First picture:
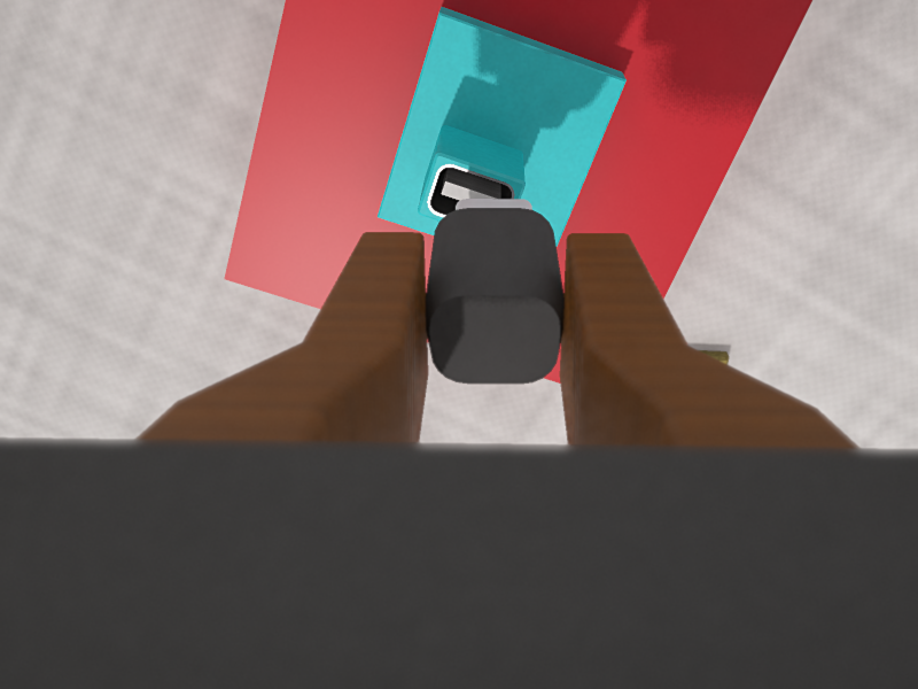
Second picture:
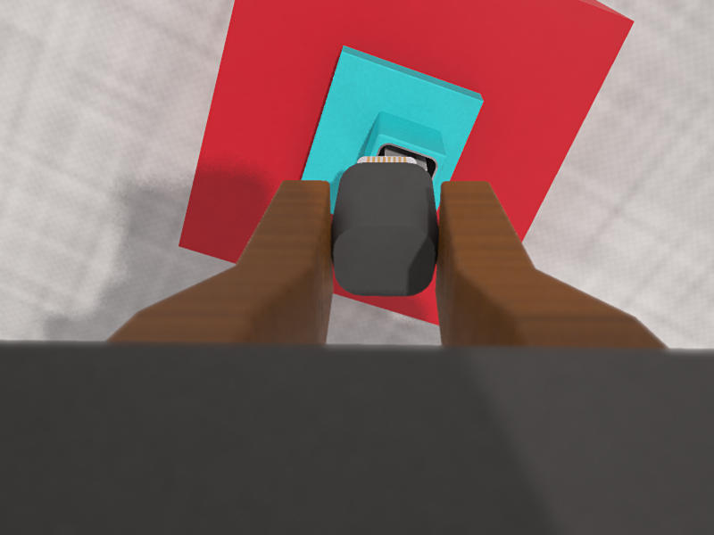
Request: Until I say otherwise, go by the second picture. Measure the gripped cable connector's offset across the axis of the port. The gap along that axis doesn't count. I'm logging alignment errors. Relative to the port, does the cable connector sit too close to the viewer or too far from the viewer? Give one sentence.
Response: It sits too close to the viewer.
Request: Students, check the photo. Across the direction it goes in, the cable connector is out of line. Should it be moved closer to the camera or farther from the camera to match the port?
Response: Farther
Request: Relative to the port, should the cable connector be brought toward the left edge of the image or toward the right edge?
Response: It should be brought toward the right edge.
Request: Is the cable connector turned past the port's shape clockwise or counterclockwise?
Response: counterclockwise
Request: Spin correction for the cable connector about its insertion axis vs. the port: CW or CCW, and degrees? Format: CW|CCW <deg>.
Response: CW 19
